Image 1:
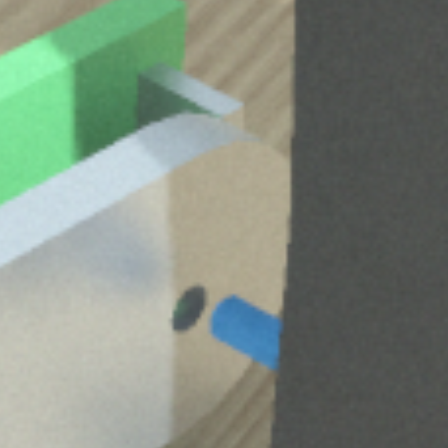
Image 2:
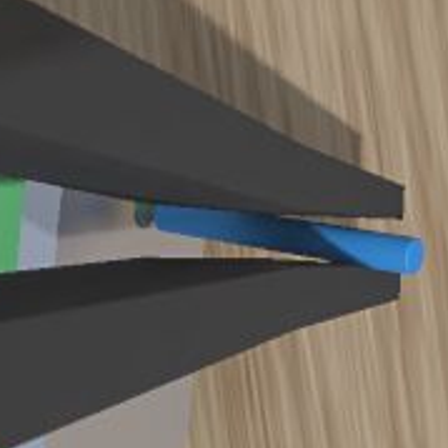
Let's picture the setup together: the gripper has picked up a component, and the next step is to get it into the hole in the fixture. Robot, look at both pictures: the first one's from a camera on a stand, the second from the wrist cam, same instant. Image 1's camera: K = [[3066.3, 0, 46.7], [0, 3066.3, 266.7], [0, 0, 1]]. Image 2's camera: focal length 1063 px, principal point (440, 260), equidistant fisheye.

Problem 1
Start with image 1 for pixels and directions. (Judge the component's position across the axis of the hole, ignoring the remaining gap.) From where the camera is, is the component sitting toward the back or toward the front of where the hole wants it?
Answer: front

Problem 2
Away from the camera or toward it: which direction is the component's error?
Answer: Toward the camera.

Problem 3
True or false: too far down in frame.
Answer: False

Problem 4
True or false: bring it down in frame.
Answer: True

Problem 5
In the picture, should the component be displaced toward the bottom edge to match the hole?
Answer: Yes
